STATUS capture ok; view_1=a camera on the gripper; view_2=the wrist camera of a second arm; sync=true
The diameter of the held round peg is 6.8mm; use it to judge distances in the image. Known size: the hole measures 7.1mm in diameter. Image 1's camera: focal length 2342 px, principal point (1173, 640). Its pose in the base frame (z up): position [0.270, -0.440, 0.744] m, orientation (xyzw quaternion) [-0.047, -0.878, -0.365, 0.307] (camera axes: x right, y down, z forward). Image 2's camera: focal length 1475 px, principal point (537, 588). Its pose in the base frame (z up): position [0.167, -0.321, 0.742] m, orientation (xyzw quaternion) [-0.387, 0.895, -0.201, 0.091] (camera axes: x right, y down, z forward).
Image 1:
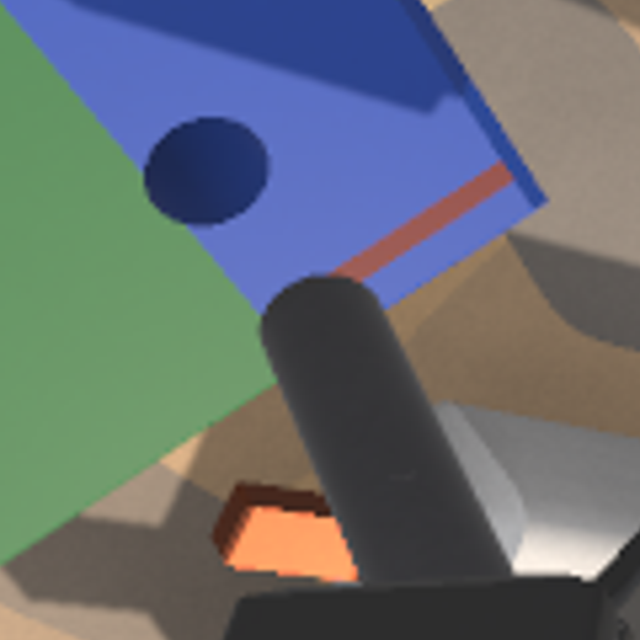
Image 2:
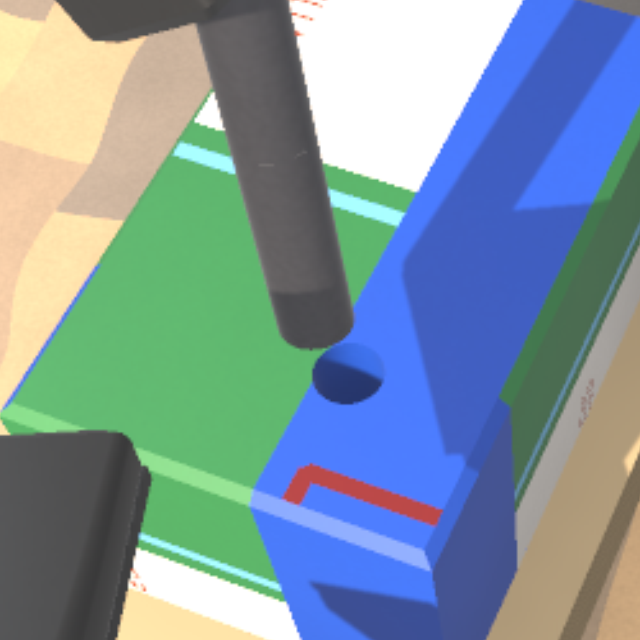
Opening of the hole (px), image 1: (207, 172)
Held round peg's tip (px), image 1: (323, 328)
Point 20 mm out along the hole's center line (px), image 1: (340, 363)
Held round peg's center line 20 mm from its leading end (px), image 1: (416, 530)
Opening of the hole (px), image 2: (348, 373)
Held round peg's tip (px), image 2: (316, 321)
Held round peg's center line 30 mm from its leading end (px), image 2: (244, 21)
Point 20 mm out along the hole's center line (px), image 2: (319, 239)
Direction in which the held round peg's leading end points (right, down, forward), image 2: [0.05, 0.56, 0.83]
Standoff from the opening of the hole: 12.8 mm
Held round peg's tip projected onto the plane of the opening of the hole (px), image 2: (335, 401)
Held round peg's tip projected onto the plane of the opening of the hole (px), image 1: (241, 210)
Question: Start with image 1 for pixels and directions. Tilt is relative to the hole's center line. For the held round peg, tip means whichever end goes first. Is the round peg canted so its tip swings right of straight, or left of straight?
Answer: Right
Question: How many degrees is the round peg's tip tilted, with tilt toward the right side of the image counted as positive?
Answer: 6°
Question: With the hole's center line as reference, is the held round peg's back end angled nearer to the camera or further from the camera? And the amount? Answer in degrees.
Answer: Nearer, 7°
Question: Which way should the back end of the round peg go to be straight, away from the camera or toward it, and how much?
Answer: Away from the camera, 7 degrees.
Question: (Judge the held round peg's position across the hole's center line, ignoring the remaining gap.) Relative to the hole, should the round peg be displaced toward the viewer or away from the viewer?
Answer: Toward the viewer
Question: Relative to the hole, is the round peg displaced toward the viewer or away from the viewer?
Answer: Away from the viewer
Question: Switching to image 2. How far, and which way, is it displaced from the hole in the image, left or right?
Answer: 1.8 mm left
